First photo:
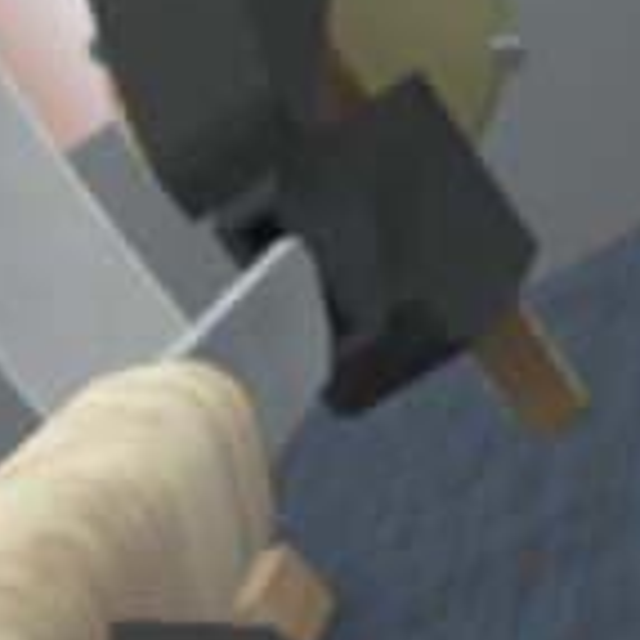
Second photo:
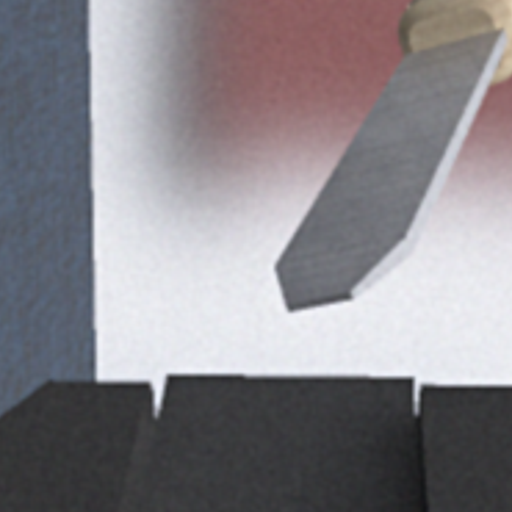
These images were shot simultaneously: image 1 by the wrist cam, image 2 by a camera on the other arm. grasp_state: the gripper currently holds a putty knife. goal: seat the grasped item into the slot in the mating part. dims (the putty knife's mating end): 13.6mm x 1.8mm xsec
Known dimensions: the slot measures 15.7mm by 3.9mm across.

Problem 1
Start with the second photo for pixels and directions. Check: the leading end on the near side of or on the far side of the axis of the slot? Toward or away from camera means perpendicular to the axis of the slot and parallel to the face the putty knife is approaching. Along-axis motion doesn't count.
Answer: Near side
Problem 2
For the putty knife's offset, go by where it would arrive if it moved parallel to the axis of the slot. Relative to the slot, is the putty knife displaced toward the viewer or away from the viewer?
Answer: Toward the viewer
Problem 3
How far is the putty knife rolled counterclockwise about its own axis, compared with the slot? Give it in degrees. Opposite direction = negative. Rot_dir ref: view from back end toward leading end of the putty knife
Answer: -20.9
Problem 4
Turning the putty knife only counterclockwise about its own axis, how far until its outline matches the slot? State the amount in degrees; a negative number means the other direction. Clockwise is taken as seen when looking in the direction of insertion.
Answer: 20.9
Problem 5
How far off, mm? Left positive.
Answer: -1.8 mm
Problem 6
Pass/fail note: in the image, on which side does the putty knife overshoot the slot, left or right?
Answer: Right
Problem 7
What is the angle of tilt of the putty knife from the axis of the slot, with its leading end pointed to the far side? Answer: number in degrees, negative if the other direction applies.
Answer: -0.5
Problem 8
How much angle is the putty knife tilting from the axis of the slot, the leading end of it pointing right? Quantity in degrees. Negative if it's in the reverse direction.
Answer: -13.7
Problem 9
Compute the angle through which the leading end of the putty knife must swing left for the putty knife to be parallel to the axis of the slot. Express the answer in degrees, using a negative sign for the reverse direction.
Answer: -13.7
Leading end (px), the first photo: (316, 294)
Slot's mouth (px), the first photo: (299, 286)
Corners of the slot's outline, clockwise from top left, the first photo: (240, 237), (271, 216), (356, 334), (325, 353)
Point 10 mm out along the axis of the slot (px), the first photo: (299, 321)
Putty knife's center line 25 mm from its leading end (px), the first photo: (275, 345)
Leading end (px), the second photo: (319, 302)
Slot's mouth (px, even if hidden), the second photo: (291, 412)
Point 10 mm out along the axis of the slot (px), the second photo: (296, 345)
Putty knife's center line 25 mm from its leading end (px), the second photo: (382, 184)
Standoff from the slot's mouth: 11.8 mm
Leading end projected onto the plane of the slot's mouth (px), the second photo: (315, 379)
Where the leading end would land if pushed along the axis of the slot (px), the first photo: (315, 253)
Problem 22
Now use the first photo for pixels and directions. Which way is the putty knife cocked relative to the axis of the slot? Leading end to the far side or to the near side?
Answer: Far side
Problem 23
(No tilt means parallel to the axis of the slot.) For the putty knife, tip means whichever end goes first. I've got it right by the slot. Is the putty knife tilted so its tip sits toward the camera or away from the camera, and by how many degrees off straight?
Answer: Tip away from the camera, 10.7°
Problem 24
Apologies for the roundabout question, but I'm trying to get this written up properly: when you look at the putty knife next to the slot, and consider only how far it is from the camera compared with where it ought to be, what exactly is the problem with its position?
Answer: It's too close to the camera
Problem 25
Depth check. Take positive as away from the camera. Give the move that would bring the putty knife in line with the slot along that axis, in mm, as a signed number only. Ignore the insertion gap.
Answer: +3.5
